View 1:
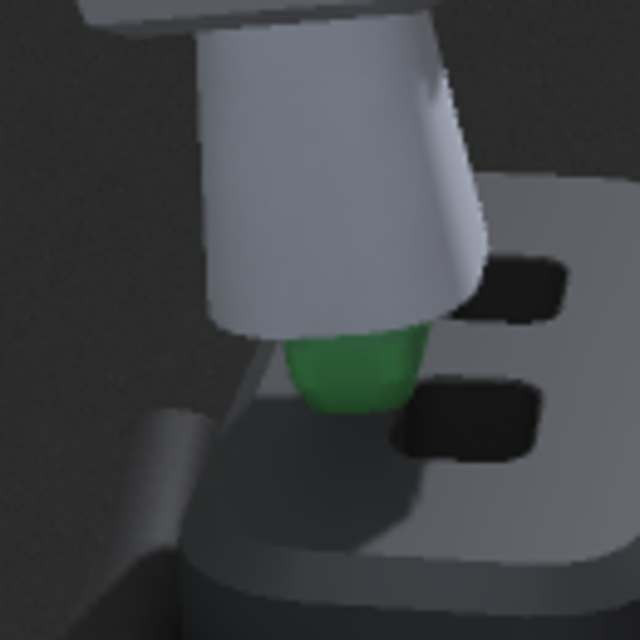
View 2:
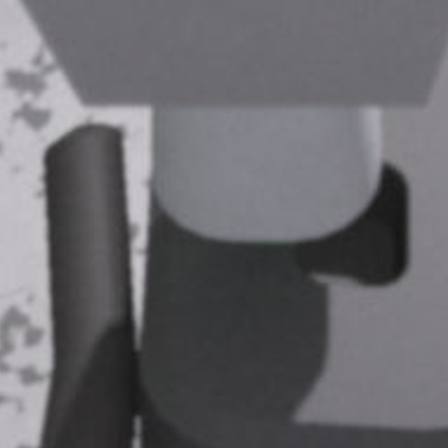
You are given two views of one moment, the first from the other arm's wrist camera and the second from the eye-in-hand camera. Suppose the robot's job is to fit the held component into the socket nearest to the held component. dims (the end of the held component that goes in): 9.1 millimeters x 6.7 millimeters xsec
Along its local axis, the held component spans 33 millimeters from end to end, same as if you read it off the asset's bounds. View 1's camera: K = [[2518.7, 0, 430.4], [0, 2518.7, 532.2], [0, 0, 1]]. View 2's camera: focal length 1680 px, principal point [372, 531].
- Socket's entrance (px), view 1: [467, 417]
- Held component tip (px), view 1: [366, 382]
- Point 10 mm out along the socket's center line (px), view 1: [469, 236]
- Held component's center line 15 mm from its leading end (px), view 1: [324, 105]
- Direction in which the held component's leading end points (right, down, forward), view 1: [0.13, 0.87, 0.47]
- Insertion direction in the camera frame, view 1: [0.00, 0.88, 0.48]
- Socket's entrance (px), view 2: [352, 220]
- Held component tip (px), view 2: [271, 194]
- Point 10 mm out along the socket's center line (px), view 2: [372, 122]
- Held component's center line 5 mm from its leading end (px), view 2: [267, 145]
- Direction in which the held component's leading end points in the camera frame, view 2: [0.00, 0.41, 0.91]
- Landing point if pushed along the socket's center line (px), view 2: [270, 208]
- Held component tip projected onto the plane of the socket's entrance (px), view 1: [367, 407]
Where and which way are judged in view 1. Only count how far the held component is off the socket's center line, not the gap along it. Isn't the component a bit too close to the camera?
No
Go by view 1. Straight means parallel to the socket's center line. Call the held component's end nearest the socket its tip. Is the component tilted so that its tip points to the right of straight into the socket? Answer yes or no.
yes
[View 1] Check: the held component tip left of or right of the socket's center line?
Left
